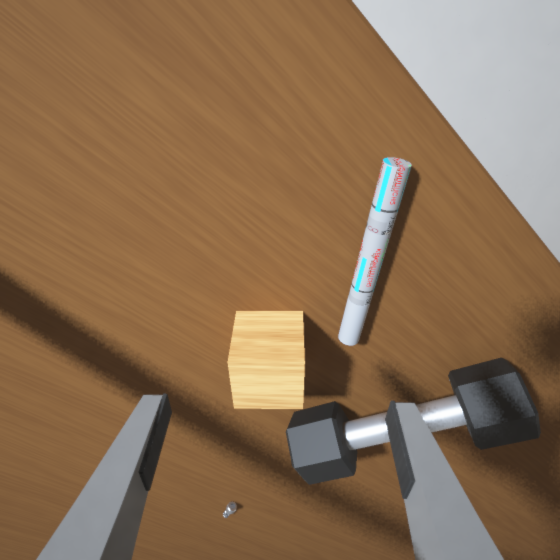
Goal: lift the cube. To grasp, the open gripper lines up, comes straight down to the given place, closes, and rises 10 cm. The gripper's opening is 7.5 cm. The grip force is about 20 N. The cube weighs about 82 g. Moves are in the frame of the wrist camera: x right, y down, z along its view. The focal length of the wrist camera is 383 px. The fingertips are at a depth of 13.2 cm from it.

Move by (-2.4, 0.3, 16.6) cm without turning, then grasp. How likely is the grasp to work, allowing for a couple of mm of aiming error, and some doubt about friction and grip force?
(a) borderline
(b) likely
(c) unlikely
c
